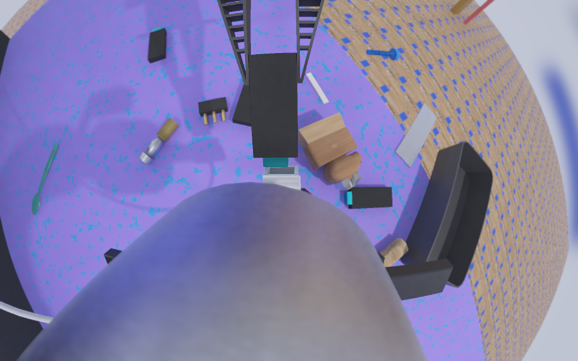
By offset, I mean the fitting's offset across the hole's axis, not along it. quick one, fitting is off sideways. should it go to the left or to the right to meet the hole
to the right
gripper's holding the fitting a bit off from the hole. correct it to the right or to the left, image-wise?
to the right
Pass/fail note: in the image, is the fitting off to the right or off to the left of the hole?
Off to the left
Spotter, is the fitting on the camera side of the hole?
No
